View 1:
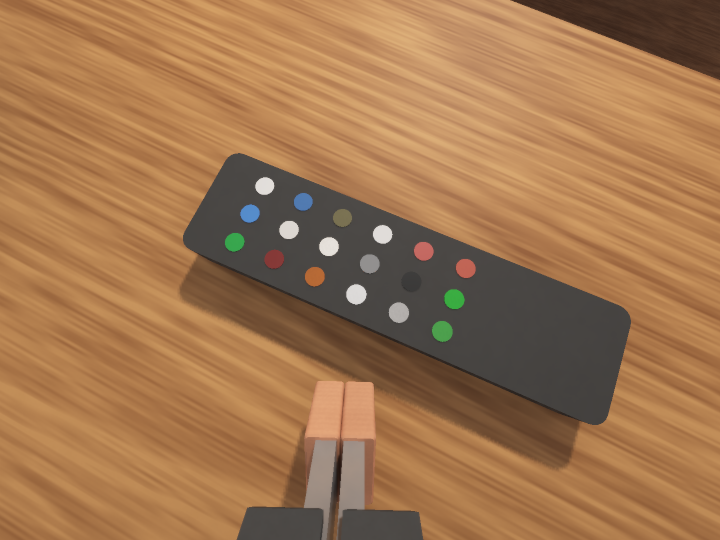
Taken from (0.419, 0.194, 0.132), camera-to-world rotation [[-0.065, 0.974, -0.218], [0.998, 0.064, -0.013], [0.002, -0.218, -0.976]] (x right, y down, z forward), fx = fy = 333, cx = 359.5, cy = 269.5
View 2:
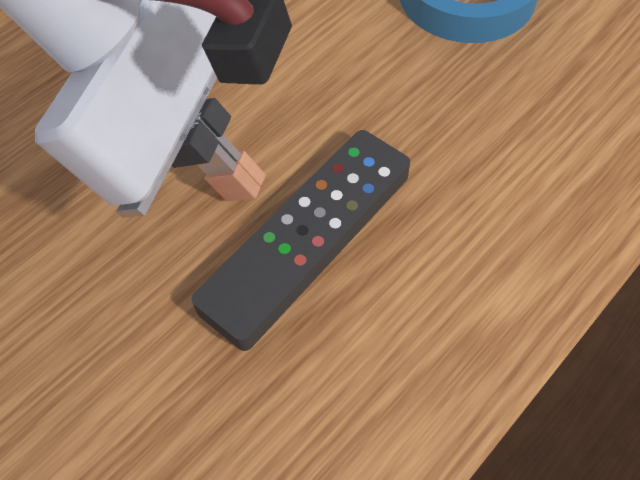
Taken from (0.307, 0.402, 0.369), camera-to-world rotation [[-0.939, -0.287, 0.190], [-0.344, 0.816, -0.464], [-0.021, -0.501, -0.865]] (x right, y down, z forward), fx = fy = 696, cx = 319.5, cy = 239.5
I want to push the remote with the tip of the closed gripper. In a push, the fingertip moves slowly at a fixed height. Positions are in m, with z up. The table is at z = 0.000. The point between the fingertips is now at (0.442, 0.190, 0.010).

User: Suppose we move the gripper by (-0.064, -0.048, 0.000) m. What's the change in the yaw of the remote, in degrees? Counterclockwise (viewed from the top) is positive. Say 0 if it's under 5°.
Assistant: -15
